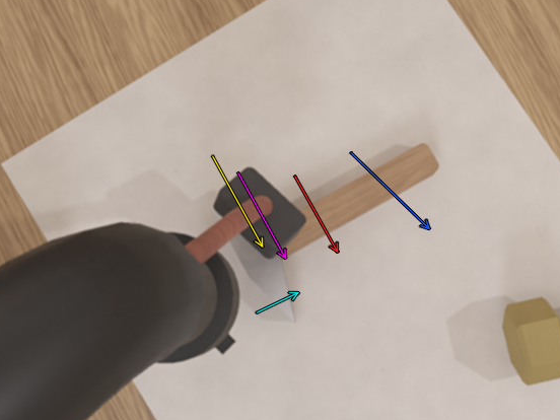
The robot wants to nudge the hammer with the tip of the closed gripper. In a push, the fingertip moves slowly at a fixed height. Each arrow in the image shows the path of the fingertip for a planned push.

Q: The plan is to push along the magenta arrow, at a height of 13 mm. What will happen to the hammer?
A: It slides, and turns clockwise by about 20° (seen from above).
